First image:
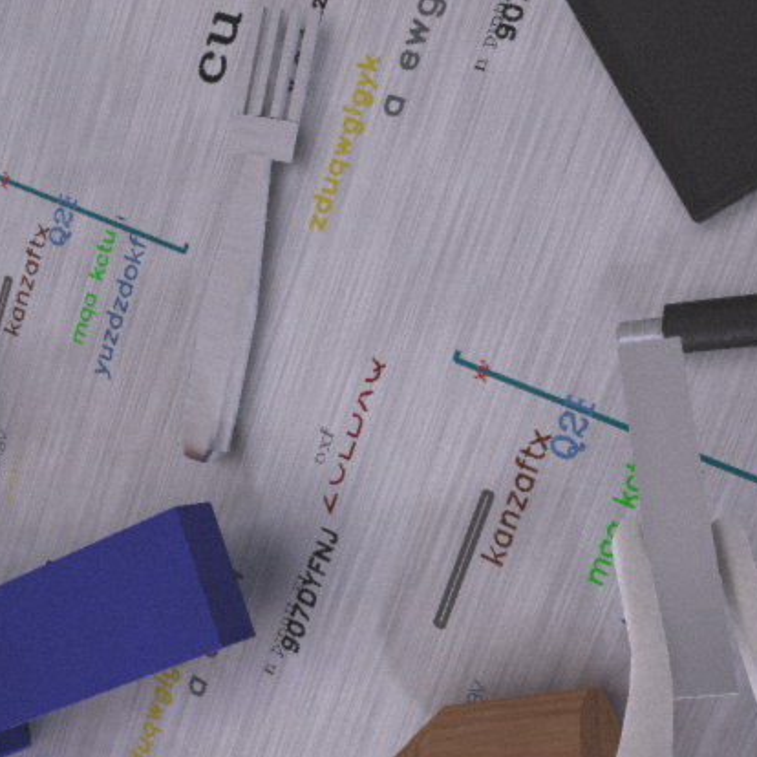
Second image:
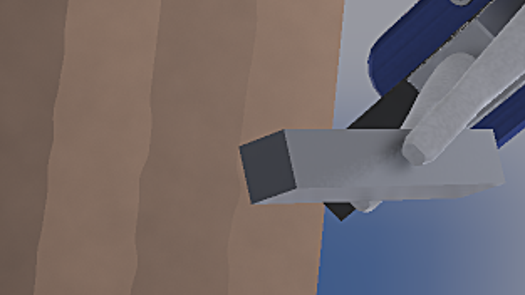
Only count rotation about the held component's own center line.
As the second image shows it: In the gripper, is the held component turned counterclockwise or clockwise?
clockwise
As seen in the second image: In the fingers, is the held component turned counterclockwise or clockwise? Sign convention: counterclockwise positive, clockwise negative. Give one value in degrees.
-17
